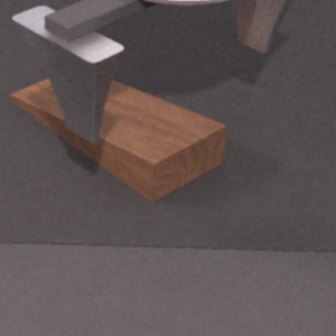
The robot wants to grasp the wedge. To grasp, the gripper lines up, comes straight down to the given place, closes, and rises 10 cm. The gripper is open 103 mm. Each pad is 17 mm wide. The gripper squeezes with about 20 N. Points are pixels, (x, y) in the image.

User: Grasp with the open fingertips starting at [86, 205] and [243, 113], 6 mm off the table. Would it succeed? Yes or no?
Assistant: Yes
